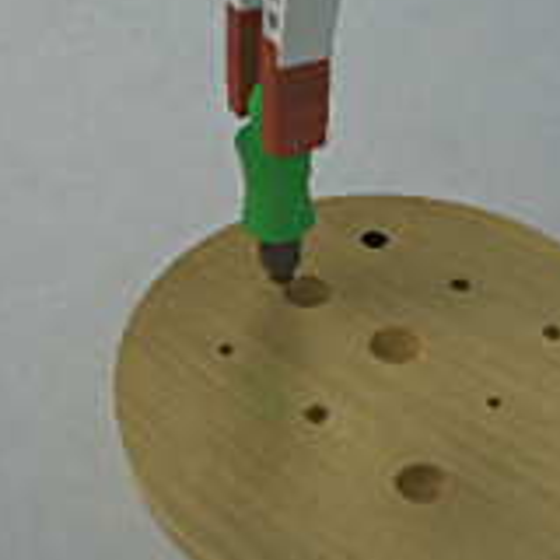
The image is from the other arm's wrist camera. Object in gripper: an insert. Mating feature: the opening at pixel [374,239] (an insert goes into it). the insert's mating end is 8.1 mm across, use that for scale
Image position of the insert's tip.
(281, 276)
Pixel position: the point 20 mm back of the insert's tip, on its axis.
(278, 229)
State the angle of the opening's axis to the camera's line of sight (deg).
51
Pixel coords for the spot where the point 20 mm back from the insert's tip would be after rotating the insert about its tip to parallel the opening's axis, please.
(282, 226)
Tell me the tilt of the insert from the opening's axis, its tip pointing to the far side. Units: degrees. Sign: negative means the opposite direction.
+4
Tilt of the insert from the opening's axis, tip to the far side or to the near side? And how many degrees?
4° to the far side
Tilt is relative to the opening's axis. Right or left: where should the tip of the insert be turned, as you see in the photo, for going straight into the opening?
left
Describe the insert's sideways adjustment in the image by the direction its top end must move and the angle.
Right, 2°
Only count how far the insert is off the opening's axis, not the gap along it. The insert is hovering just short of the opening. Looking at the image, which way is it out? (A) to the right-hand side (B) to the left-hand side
B
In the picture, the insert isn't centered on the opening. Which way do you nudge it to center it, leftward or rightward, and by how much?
Rightward, 29.4 mm
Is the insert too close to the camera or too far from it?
Too close
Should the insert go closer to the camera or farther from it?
Farther
